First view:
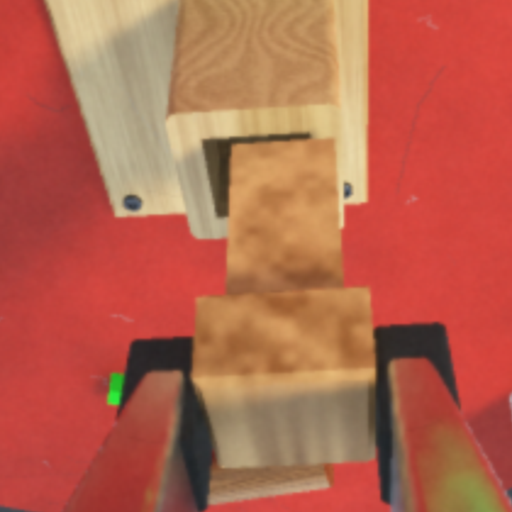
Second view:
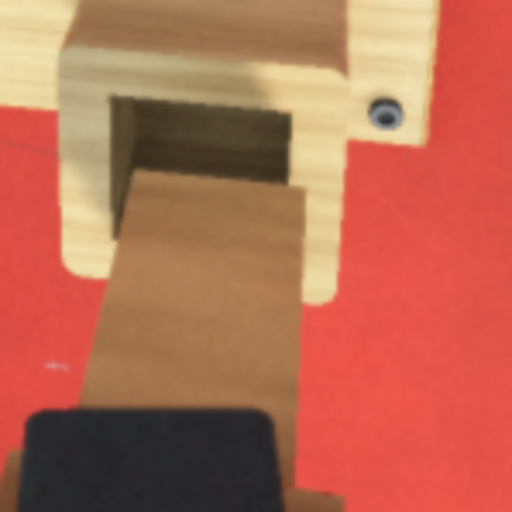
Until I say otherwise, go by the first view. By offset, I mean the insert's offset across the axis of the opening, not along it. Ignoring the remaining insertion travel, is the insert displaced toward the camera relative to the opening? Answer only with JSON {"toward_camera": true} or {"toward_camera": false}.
{"toward_camera": true}
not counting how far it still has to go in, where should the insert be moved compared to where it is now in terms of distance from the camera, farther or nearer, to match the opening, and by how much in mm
farther, 3 mm
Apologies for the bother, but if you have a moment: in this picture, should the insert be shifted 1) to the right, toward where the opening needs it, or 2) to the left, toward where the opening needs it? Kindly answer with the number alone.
2
